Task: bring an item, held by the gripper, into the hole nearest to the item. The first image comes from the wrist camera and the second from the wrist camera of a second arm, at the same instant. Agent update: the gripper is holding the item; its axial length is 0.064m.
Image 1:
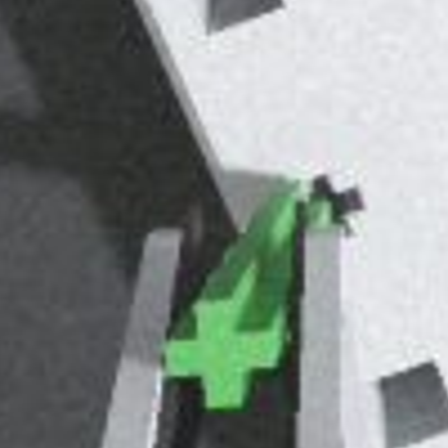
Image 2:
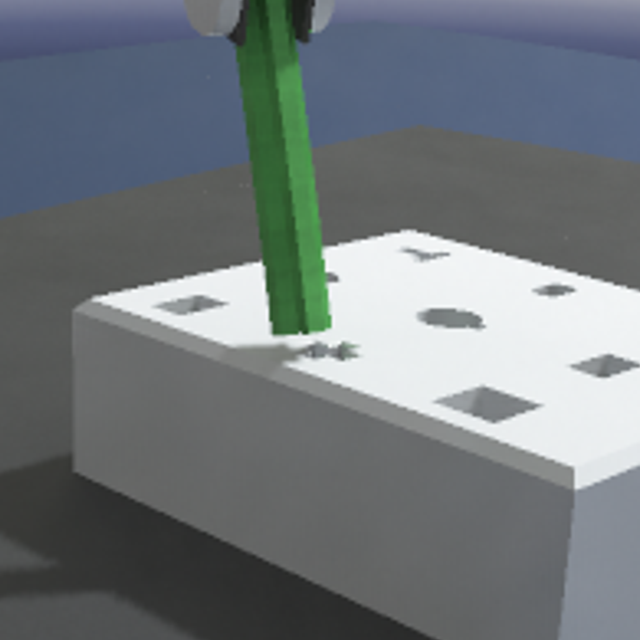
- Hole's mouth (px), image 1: (326,210)
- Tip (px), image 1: (294,214)
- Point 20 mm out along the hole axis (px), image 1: (323,290)
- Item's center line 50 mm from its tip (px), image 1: (242,311)
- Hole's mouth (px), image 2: (327,349)
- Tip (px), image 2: (302,332)
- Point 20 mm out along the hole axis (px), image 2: (332,198)
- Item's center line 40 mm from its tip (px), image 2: (262,22)
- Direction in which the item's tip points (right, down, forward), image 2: [0.13, 0.98, 0.13]
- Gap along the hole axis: 2.5 mm
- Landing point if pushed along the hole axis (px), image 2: (301,351)
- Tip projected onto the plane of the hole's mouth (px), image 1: (295,205)
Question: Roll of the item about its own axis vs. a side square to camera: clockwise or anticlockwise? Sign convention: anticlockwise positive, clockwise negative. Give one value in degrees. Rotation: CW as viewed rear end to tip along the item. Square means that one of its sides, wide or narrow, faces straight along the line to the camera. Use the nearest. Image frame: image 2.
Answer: 30
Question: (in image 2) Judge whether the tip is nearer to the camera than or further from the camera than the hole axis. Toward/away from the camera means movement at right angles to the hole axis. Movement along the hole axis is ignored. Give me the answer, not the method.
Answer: Nearer
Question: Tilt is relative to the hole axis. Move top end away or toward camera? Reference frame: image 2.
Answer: toward
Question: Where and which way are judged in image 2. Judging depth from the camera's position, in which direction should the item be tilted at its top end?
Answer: Toward the camera's position
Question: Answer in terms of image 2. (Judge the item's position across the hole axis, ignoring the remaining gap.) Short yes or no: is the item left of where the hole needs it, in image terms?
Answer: Yes
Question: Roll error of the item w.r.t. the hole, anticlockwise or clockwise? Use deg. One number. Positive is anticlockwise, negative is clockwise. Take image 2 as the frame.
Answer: -14
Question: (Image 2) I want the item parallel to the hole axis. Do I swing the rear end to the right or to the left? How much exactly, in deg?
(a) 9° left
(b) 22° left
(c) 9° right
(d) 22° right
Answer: c
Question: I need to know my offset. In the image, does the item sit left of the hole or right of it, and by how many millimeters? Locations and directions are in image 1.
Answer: Left of it, 3.5 mm
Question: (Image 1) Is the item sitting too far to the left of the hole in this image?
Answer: Yes
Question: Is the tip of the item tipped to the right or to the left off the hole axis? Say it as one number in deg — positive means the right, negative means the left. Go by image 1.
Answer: 4
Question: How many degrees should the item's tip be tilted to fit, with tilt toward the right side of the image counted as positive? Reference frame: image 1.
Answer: -4°
